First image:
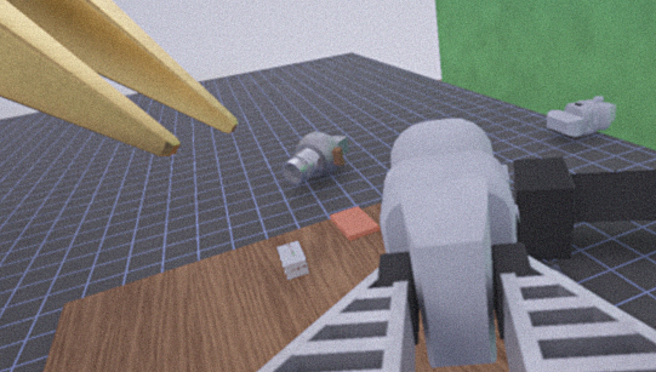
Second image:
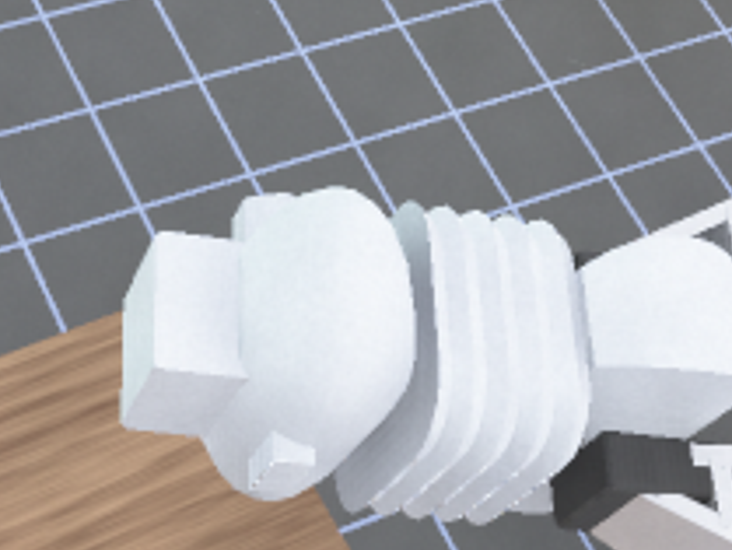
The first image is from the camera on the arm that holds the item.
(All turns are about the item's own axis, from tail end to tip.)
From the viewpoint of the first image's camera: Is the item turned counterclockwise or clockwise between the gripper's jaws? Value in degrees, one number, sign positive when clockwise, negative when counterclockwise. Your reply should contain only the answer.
-1.2

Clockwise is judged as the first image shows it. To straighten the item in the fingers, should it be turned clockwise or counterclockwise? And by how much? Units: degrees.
1.2° clockwise

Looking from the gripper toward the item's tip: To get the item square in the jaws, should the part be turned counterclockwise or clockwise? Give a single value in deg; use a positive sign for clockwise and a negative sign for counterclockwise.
1.2
